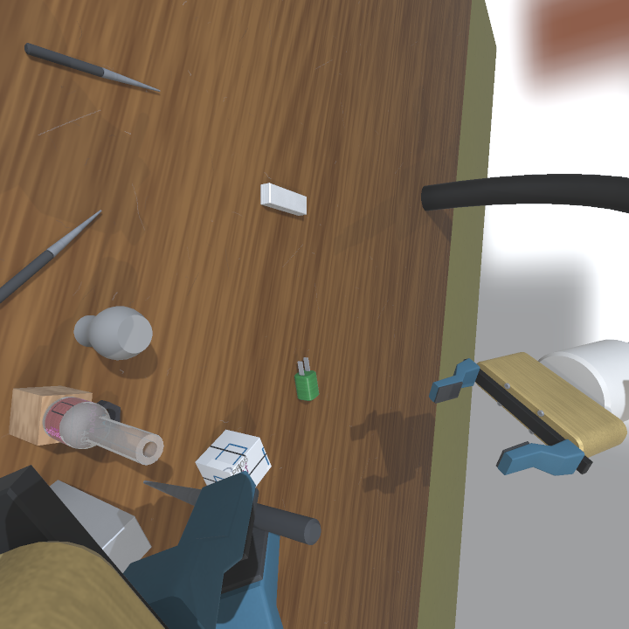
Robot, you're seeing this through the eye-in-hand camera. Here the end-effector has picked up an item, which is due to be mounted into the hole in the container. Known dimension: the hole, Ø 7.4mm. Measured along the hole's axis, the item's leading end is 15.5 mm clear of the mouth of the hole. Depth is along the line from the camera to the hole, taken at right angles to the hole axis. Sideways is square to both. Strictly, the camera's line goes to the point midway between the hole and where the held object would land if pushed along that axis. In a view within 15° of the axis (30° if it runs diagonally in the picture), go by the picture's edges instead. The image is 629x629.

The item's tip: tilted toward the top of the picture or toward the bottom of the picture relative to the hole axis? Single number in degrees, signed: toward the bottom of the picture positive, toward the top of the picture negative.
4
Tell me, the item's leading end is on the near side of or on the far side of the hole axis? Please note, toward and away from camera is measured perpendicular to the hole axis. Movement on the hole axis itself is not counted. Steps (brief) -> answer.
Tip at (144, 482), hole at (150, 449)
Gap along the axis ≈ 15.5 mm
Pushed straight in, it lands at (126, 473)
Its miss has a component of 9.7 px to the near side
Scale that way ≈ 1.84 px/mm
Offset = 9.7 / 1.84 = 5.3 mm
=> Near side
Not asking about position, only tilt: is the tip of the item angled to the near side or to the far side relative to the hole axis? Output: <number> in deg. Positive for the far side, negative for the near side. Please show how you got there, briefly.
If it were straight, the item would be seen about 36° from end-on
It's seen about 28° from end-on
Its back end leans 36 - 28 = 8° to the near side, so its tip points to the far side
=> 8
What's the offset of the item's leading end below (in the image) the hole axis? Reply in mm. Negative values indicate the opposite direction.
13.0
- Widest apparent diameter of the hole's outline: 17 px
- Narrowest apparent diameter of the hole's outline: 13 px
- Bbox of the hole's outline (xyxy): [142, 441, 157, 457]
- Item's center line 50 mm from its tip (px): (211, 501)
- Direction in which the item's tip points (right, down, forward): [-0.73, 0.13, 0.67]
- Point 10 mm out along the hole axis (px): (162, 453)
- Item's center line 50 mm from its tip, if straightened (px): (221, 517)
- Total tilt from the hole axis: 9°
